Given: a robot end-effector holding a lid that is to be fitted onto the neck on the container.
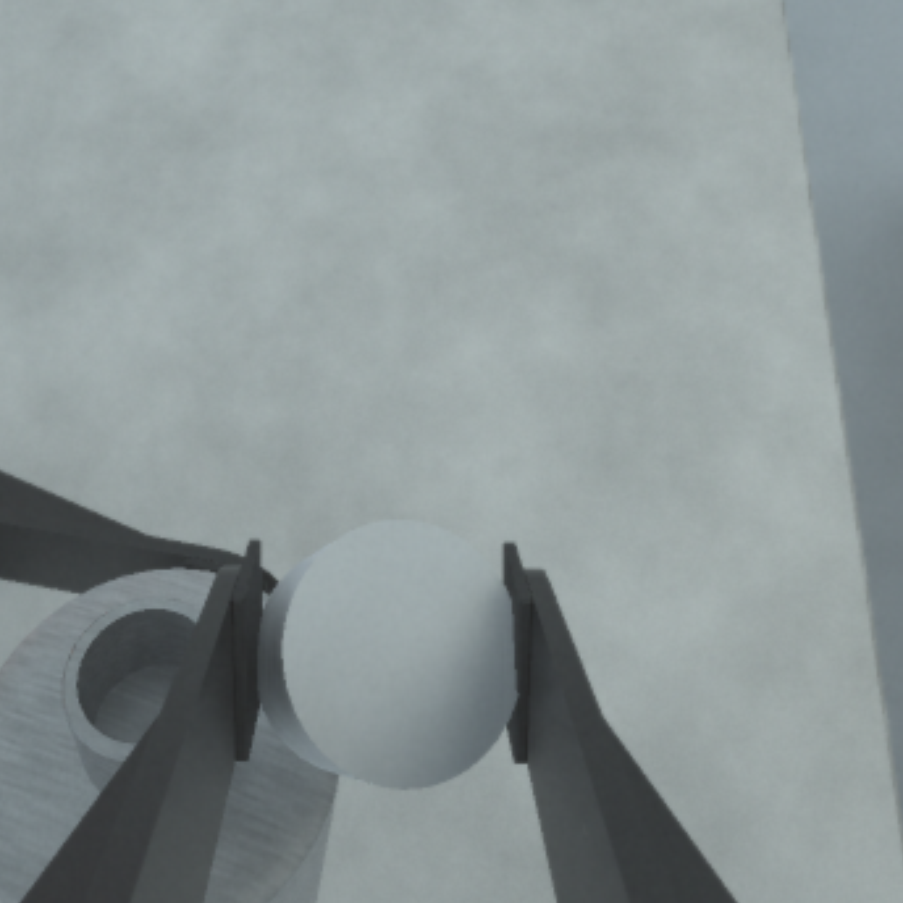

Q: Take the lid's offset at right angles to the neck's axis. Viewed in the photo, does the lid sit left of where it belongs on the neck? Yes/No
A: No
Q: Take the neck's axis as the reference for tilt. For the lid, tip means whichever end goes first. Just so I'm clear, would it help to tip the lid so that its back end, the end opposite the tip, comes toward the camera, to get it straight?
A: No
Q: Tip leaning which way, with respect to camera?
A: Away from the camera.
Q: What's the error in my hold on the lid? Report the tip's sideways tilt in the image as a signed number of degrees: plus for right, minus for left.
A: -9°
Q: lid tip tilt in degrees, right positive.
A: -9
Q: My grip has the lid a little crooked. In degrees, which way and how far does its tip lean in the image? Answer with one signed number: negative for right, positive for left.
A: 9°
